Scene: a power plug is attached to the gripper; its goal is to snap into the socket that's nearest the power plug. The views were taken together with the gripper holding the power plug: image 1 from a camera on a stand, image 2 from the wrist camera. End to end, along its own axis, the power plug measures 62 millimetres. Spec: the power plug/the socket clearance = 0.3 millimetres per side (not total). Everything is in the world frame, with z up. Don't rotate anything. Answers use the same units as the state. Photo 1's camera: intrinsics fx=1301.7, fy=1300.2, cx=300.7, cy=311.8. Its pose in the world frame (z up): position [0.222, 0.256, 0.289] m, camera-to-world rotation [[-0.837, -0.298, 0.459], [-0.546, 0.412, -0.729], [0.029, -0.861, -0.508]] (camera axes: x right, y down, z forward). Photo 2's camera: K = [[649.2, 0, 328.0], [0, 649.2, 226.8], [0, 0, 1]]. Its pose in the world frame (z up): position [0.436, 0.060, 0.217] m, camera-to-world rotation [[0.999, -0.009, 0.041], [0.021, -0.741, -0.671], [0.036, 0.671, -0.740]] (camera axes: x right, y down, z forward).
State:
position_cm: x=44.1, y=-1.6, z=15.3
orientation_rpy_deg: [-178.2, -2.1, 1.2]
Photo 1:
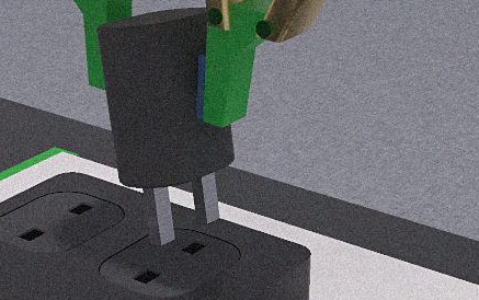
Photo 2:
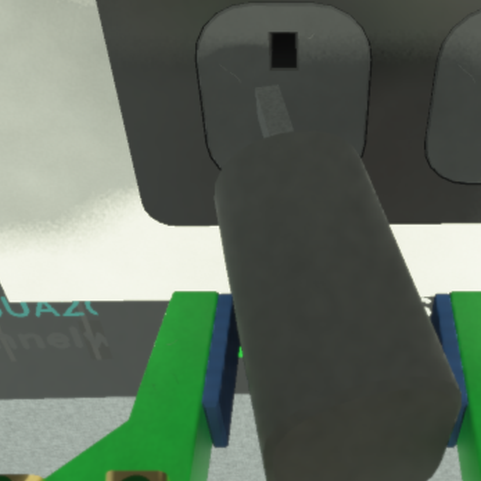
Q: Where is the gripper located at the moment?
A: x=44.1, y=-1.6, z=15.3

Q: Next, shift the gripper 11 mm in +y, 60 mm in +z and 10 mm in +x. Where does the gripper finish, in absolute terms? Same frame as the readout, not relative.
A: x=45.1, y=-0.5, z=21.3

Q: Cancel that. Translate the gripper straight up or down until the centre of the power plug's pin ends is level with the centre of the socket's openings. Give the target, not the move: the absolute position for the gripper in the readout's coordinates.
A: x=44.1, y=-1.6, z=14.4
